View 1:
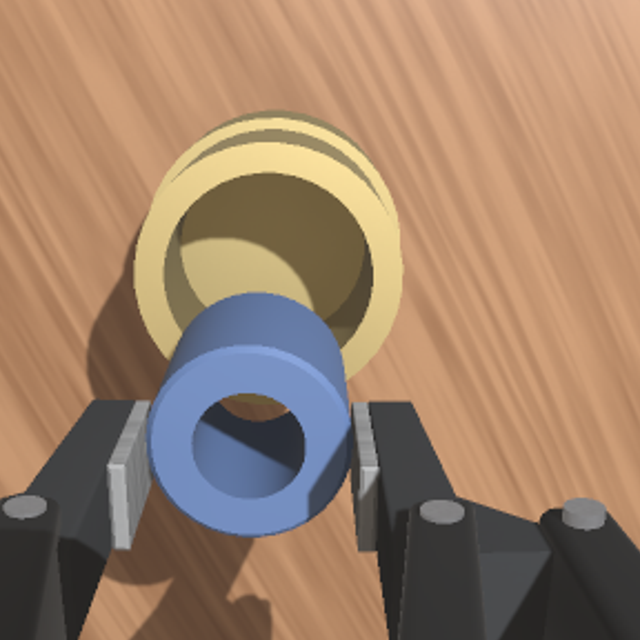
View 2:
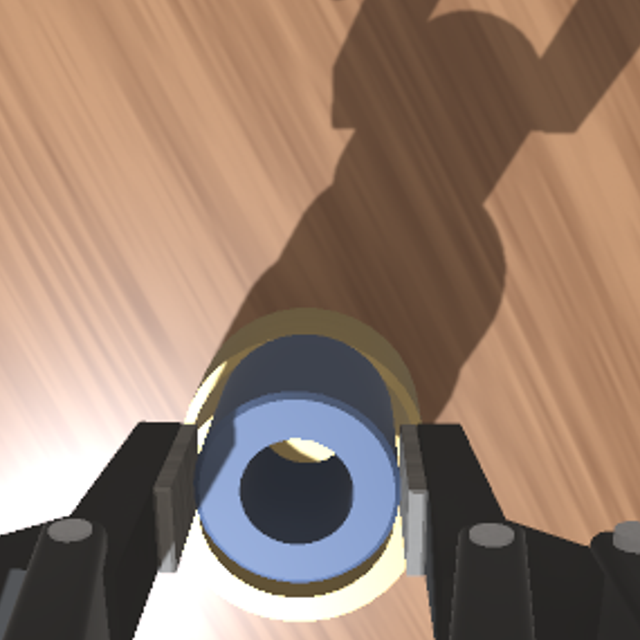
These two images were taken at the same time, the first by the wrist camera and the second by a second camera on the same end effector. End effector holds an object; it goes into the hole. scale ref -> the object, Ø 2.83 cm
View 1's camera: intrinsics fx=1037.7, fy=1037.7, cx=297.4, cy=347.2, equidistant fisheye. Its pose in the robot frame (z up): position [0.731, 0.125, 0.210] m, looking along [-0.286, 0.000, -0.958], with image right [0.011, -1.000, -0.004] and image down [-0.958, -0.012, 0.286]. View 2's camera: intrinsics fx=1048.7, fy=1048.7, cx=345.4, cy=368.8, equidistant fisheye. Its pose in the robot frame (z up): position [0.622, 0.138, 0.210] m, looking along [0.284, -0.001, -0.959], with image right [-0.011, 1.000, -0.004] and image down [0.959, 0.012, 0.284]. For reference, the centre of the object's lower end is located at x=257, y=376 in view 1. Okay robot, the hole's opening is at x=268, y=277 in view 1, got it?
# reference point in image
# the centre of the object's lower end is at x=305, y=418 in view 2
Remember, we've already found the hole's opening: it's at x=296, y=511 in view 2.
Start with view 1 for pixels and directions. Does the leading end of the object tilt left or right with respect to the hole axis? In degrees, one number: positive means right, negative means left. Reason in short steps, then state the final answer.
Leading end at x=257, y=376
30 mm back along its center line: x=248, y=445
If it were straight, that would be at x=248, y=445
The difference has a component of 0.1 px left
At about 7.37 px/mm, that's 0.1 / 7.37 = 0.0 mm
Its back end leans asin(0.0 / 30) = 0° that way
Final answer: 0

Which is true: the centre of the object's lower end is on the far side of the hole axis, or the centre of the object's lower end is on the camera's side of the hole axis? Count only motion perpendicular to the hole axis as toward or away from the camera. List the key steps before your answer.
View 1: leading end at x=257, y=376, hole at x=268, y=277
View 2: leading end at x=305, y=418, hole at x=296, y=511
Let g be the gap along the axis, d the offset away from view 1's camera, and s the offset to the right in view 1
s ≈ 0.5 mm
In view 1 it looks 16.3 mm out along the axis: 0.22 g + 0.97 d - 0.01 s = 16.3
In view 2 it looks -15.1 mm out along the axis: 0.41 g - 0.91 d - 0.01 s = -15.1
Solving: g = 0.3 mm, d = 16.7 mm
Final answer: far side
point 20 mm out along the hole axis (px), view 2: x=290, y=565
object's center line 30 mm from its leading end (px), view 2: x=296, y=491
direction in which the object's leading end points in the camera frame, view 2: [0.00, -0.29, 0.96]
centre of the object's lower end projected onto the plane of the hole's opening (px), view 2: x=305, y=418
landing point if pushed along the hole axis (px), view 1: x=257, y=376

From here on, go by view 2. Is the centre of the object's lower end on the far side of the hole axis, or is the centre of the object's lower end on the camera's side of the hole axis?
camera's side
